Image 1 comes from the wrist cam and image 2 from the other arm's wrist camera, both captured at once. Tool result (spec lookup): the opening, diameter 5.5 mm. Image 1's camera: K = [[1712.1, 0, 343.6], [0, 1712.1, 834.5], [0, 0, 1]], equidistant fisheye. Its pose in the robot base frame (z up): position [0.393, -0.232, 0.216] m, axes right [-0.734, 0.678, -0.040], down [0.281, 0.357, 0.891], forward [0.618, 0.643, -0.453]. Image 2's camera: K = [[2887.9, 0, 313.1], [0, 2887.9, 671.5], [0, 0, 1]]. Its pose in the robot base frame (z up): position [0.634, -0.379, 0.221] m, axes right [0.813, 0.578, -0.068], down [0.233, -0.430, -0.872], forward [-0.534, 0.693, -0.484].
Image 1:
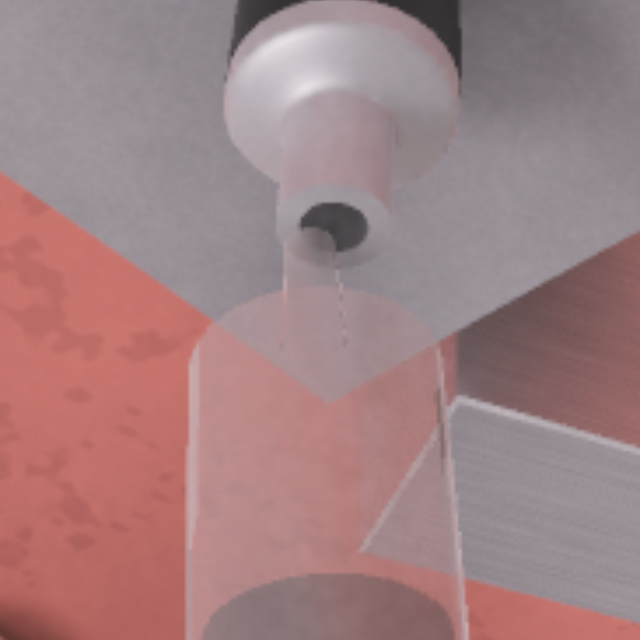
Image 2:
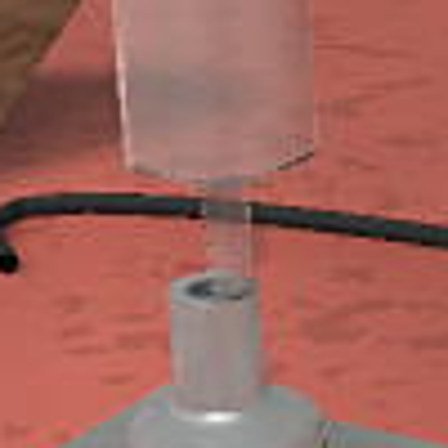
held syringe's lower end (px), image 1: [310, 244]
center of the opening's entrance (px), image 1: [334, 227]
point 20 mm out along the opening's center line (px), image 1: [321, 413]
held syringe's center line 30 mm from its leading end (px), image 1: [323, 547]
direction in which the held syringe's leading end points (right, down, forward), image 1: [-0.04, -0.90, 0.43]
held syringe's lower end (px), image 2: [231, 289]
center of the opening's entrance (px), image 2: [211, 288]
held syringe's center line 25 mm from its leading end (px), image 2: [213, 41]
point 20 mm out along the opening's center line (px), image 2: [194, 97]
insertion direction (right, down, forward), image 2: [0.07, 0.87, 0.48]
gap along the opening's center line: 0 mm
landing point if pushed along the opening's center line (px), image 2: [231, 292]
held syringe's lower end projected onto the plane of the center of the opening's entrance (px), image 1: [310, 242]
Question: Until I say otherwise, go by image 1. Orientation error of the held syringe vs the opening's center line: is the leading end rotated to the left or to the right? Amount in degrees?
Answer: left, 5 deg
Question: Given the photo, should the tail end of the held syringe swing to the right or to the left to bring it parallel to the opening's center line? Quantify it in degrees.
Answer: left, 5 deg
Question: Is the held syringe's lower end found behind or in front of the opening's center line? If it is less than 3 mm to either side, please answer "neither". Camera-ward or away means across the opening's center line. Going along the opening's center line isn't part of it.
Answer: neither
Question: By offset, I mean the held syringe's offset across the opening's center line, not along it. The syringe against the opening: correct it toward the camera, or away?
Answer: toward the camera
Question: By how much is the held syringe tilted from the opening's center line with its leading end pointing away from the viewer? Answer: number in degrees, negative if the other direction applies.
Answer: -1
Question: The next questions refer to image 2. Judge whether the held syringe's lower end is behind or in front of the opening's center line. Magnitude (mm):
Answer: in front, 2 mm
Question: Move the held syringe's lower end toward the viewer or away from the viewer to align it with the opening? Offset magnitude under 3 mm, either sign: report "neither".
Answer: neither
